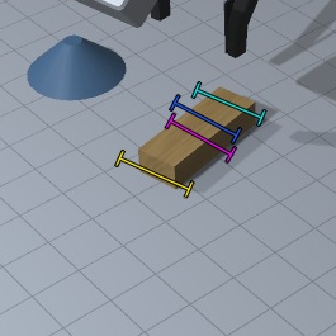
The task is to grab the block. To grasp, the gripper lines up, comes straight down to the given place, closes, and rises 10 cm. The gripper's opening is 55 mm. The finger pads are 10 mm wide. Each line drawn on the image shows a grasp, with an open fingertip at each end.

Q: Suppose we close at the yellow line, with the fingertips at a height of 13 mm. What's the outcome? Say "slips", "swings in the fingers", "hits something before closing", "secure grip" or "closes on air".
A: closes on air
